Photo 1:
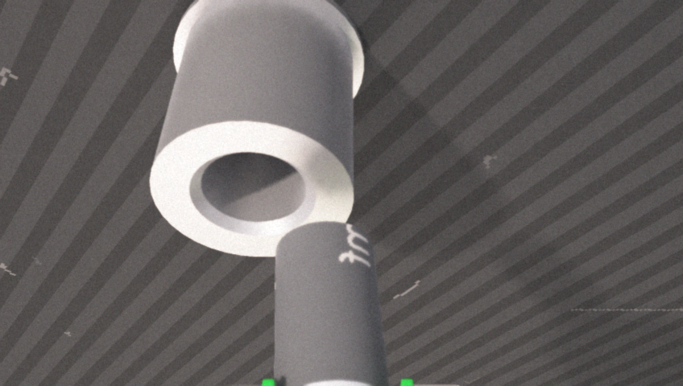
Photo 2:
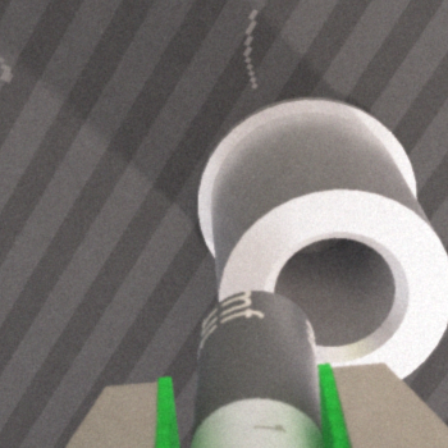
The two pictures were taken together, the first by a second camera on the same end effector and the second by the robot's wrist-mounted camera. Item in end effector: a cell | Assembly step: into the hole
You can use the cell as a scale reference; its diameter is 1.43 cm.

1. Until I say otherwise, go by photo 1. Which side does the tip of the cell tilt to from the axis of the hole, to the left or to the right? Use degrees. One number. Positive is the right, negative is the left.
-4
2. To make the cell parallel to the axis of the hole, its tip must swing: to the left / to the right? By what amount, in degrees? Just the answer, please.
4° right
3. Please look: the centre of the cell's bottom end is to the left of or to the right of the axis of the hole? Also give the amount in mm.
11 mm right
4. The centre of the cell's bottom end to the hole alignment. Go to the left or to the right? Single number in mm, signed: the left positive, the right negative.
11
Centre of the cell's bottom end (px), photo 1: (324, 250)
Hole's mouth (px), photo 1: (252, 196)
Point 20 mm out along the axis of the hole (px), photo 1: (238, 307)
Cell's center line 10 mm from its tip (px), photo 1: (327, 308)
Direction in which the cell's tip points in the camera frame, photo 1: [-0.06, -0.75, 0.66]
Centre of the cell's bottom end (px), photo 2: (256, 340)
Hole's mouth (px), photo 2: (336, 298)
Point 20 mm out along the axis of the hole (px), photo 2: (361, 379)
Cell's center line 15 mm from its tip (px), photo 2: (257, 408)
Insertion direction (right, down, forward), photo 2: [-0.01, -0.33, 0.94]
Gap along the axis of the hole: 10 mm
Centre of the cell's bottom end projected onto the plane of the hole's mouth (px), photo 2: (251, 303)
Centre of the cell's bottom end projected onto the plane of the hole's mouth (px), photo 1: (326, 199)
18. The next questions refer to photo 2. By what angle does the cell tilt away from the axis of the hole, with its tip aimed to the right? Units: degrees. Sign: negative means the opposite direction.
4
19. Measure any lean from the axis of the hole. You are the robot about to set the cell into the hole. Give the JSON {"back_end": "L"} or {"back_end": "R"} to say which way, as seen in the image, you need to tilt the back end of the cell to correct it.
{"back_end": "R"}
